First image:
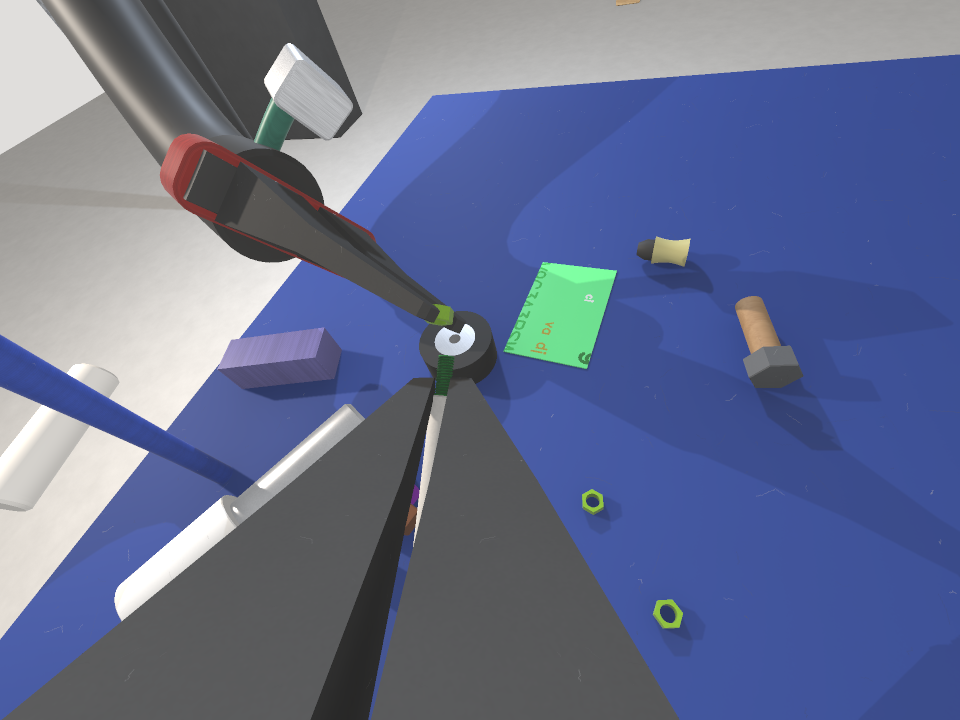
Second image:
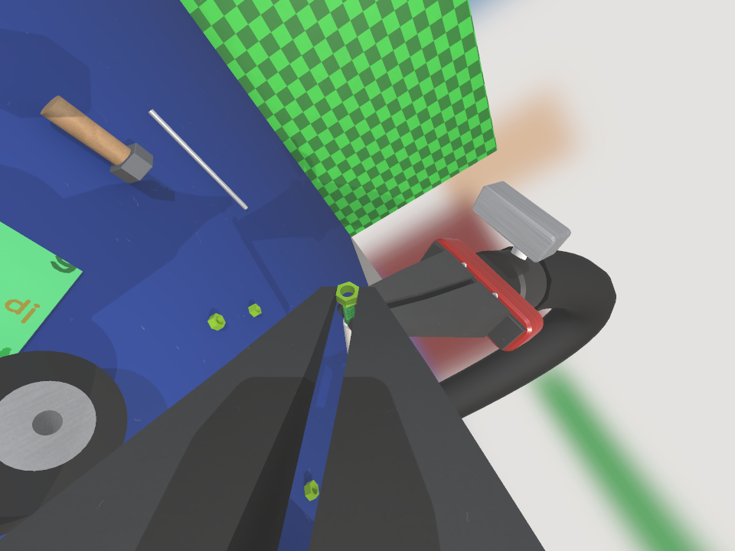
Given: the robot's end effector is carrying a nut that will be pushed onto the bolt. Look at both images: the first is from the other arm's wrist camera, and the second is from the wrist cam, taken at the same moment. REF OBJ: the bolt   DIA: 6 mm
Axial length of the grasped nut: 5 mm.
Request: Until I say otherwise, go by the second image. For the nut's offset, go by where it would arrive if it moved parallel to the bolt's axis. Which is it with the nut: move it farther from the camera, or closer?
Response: Move it farther from the camera, 5.2 mm.
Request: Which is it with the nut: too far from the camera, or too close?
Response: Too close to the camera, 5.2 mm.
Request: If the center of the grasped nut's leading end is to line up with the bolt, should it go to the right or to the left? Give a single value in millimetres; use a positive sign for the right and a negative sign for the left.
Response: -0.3
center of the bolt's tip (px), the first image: [446, 356]
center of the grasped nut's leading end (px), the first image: [437, 322]
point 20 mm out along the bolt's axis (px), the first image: [452, 301]
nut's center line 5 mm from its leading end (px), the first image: [439, 308]
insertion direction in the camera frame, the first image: [-0.10, 0.98, -0.17]
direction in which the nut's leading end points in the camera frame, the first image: [-0.10, 0.98, -0.17]
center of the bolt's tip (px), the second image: [348, 304]
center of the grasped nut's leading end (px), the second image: [348, 297]
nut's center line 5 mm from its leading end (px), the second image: [347, 291]
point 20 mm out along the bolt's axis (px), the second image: [345, 278]
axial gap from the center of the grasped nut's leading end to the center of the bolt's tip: 12.5 mm
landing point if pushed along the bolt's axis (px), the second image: [349, 313]
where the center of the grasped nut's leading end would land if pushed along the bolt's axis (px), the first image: [433, 356]
